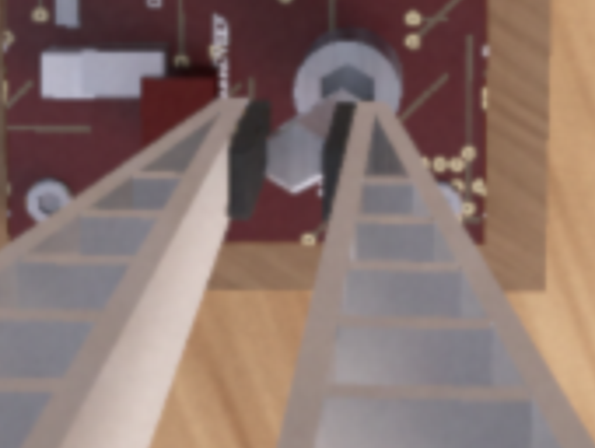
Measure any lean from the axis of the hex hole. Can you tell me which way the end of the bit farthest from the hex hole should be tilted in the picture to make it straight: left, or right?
Right

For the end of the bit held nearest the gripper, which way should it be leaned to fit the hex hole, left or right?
right

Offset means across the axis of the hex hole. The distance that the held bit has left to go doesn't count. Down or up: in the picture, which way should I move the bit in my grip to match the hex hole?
up

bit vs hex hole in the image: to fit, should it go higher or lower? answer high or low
high

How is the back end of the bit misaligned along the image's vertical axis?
Tilted up
